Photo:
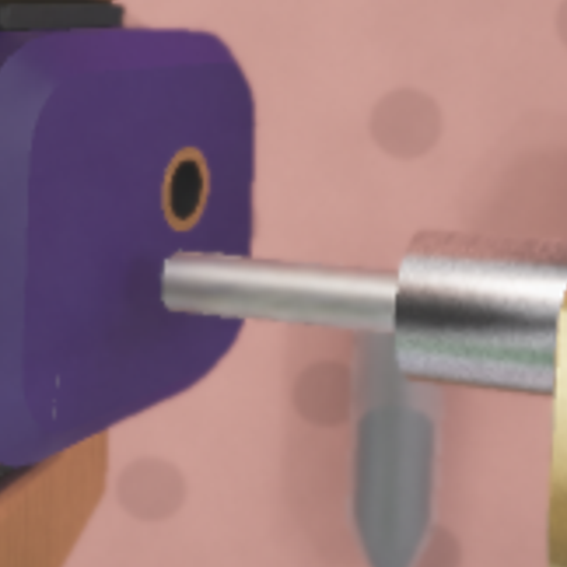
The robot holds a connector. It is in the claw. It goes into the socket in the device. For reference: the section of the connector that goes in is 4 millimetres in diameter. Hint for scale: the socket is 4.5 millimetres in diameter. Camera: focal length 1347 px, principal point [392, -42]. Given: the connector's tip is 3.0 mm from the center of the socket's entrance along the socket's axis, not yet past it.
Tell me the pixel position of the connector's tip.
[168, 280]
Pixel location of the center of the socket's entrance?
[185, 189]
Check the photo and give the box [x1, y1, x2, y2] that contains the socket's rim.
[168, 158, 201, 219]
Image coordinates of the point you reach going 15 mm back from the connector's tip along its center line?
[374, 299]
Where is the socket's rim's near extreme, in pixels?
[169, 186]
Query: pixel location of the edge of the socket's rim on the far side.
[201, 191]
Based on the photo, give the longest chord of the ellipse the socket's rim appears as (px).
62
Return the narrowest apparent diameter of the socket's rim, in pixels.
33
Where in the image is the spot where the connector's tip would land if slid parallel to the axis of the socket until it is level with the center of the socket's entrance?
[131, 275]
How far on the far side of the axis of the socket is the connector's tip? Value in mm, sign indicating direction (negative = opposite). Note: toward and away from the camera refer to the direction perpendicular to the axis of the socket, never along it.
-5.2
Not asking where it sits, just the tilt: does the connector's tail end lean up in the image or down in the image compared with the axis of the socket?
Up
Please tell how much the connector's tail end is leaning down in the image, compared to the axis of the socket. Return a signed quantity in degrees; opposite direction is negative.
-1.8
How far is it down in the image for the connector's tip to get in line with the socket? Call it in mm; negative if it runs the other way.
-6.4
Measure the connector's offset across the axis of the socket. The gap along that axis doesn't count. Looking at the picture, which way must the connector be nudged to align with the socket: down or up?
Up
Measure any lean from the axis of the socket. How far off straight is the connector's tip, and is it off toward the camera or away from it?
4.7°, toward the camera
